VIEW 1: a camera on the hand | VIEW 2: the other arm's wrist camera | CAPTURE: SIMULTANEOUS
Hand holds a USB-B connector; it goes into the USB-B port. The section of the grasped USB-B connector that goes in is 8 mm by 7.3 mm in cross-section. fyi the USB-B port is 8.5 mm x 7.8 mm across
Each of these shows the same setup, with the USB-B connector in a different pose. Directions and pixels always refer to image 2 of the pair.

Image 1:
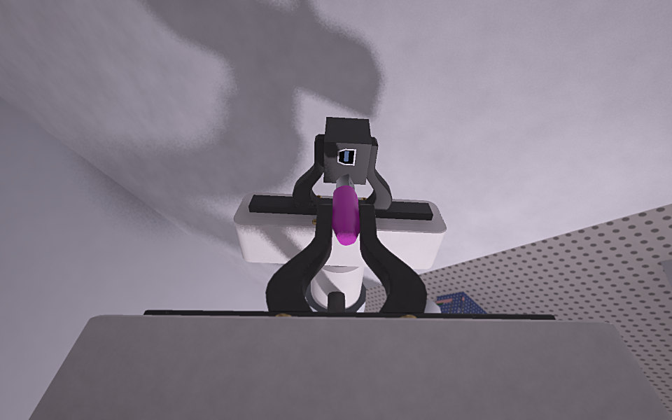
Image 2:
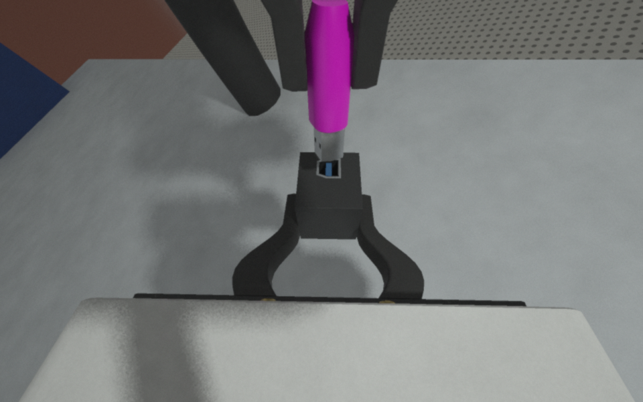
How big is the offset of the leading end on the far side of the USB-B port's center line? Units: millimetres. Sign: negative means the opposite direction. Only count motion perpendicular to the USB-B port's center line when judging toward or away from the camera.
-5.6

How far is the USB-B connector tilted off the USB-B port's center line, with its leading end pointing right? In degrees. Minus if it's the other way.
0
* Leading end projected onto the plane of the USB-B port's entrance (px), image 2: [327, 179]
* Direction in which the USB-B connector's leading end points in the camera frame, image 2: [0.00, 0.64, 0.77]
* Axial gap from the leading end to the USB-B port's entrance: 13.9 mm

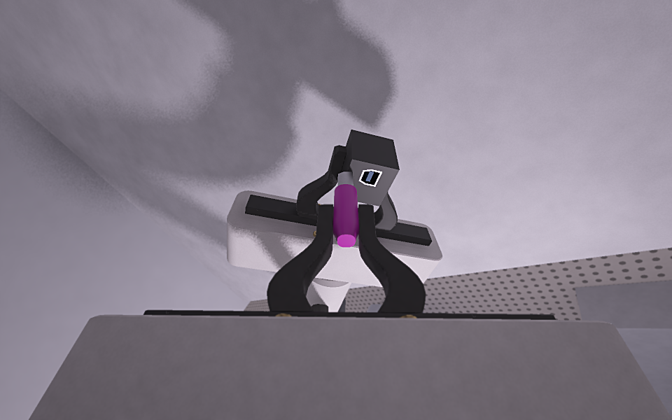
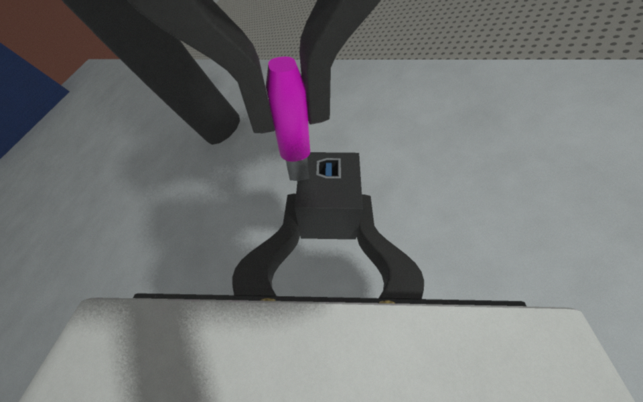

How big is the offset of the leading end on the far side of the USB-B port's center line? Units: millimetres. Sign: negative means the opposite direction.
-2.2

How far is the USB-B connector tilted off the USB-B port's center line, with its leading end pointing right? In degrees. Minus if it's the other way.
0
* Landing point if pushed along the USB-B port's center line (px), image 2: [297, 174]
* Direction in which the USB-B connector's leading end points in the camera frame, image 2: [0.01, 0.58, 0.82]
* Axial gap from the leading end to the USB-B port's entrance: 0.4 mm

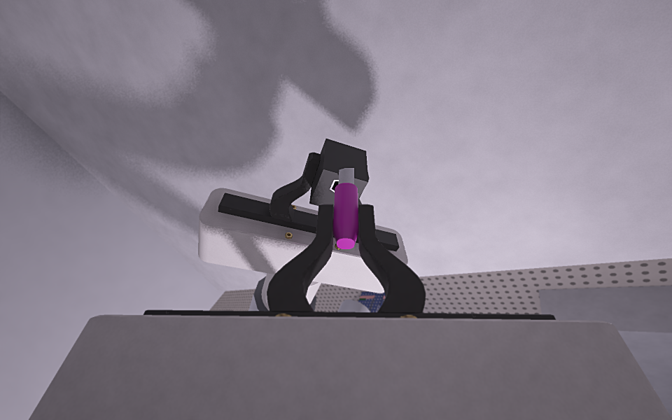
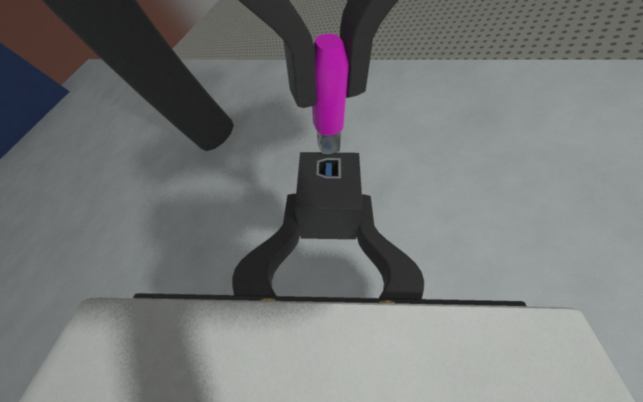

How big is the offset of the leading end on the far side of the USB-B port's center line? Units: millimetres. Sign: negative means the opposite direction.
10.3

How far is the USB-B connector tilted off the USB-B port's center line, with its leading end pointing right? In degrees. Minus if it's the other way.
0
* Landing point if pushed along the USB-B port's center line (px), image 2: [328, 148]
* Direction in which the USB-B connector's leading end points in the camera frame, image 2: [0.01, 0.51, 0.86]
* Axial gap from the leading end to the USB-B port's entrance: 0.9 mm
